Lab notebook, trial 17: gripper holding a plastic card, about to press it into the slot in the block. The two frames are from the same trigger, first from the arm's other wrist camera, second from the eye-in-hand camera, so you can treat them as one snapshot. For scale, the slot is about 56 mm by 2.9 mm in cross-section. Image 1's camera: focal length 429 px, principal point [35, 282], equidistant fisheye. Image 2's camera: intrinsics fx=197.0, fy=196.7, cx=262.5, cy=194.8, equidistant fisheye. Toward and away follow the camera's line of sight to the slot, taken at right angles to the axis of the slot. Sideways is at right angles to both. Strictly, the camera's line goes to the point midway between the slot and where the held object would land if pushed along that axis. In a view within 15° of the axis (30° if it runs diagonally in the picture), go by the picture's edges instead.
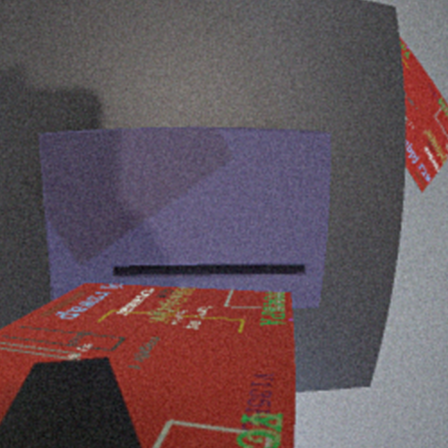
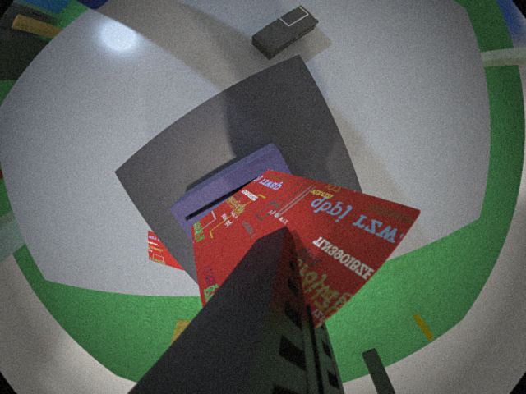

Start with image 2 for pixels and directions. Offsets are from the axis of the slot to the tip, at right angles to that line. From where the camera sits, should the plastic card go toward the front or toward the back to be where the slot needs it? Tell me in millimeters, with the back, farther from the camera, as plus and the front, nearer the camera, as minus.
+9 mm
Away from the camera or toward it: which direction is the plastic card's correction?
Away from the camera.
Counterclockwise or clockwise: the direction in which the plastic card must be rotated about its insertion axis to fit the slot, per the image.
clockwise
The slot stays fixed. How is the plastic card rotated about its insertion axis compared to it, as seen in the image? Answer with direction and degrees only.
counterclockwise 2 degrees
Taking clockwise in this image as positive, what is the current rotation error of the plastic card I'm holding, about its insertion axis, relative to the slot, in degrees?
-2°
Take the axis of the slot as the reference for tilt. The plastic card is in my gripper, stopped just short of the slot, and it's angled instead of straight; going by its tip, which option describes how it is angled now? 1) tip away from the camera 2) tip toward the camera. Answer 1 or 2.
1
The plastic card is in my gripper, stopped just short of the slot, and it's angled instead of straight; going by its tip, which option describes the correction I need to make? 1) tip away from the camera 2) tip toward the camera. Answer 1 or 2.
2
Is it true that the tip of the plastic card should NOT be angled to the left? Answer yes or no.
yes
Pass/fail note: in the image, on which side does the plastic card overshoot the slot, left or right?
Right
